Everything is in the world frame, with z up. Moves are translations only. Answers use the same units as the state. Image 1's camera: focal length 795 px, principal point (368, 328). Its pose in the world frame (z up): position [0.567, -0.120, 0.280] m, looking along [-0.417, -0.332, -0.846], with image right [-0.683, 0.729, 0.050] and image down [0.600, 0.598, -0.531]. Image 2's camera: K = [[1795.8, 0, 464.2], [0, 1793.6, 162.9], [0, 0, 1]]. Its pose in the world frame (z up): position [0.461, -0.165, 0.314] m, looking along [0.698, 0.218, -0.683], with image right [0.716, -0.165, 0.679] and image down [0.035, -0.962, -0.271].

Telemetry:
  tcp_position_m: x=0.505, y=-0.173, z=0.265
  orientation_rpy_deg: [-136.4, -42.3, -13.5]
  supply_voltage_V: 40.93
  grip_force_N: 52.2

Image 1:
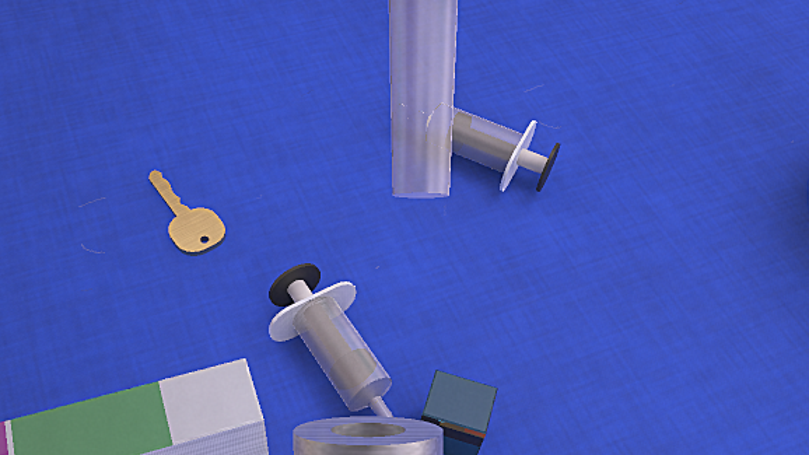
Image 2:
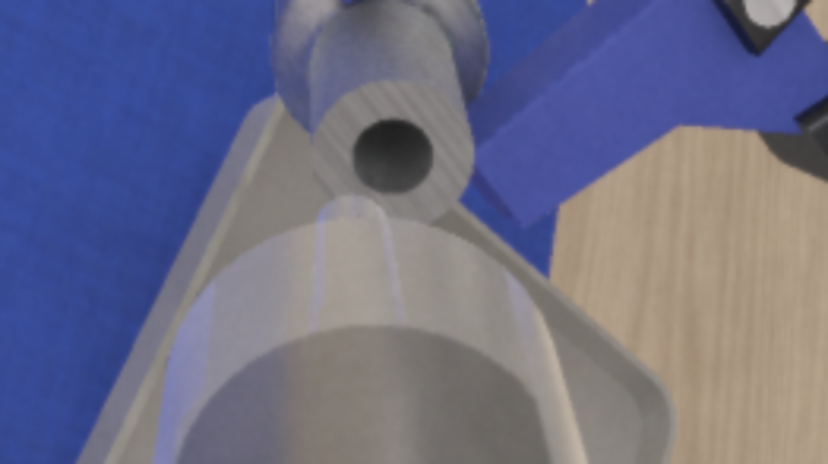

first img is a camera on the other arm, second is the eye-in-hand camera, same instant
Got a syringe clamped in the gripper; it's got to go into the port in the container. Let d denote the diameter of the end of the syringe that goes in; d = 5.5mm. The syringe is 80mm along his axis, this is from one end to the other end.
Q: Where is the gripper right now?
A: x=0.505, y=-0.173, z=0.265
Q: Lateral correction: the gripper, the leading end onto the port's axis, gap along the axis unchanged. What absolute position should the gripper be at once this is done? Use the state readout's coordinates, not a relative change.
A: x=0.508, y=-0.176, z=0.266
